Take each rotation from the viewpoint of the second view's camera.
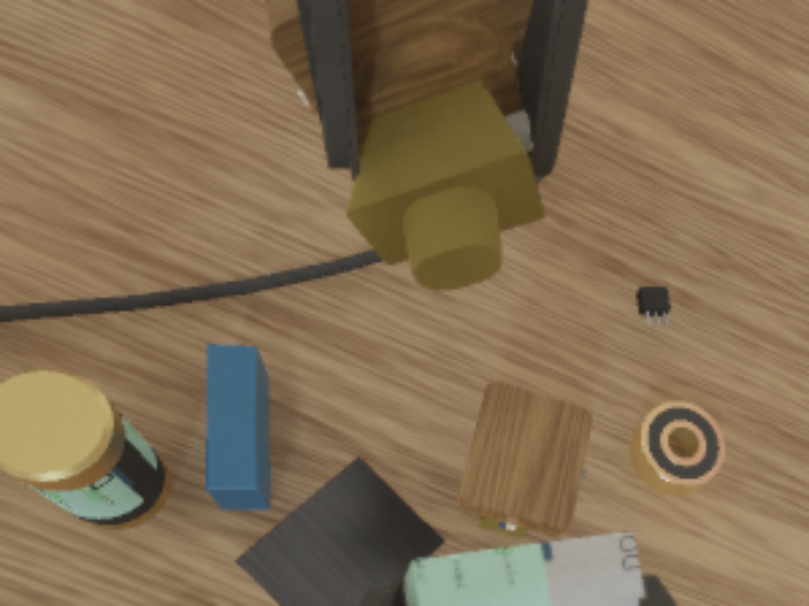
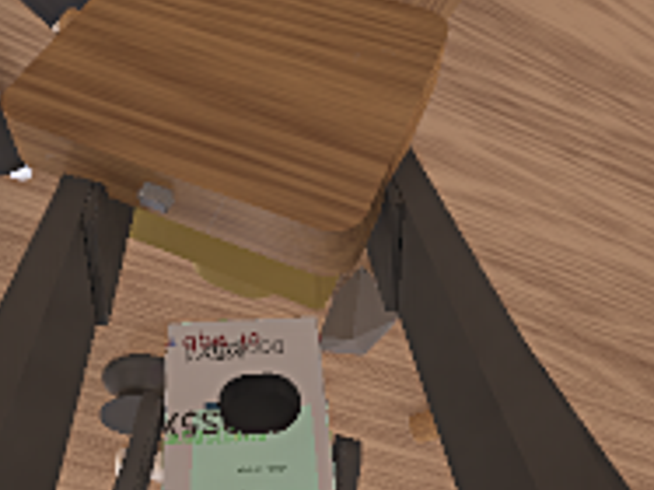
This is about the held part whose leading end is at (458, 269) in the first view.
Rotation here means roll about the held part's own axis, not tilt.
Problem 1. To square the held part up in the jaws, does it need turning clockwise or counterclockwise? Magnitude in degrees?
27° counterclockwise
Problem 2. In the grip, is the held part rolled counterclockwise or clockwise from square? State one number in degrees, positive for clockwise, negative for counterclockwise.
27
